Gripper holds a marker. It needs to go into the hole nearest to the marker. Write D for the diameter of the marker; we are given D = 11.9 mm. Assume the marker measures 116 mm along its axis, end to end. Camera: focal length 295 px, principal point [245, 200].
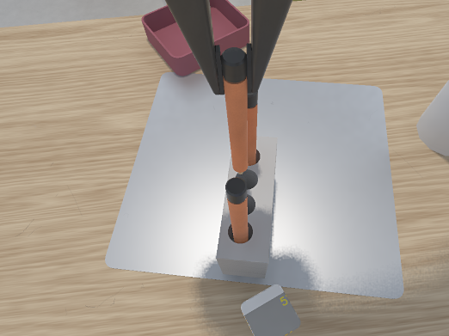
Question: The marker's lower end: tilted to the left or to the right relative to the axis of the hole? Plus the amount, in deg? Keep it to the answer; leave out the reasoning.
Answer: 0.0 deg
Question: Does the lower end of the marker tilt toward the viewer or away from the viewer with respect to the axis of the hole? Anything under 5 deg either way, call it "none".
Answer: none
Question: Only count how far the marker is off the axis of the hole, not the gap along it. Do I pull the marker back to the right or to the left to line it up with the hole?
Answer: right
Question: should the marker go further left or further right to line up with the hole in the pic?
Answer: further right
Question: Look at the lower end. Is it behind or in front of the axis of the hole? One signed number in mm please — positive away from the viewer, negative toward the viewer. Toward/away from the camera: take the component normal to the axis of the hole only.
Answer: -0.3
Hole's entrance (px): [246, 179]
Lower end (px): [240, 174]
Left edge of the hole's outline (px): [234, 179]
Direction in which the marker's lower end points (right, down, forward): [0.01, 0.39, 0.92]
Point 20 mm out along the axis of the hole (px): [246, 167]
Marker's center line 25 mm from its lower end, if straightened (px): [239, 157]
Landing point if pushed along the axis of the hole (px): [241, 179]
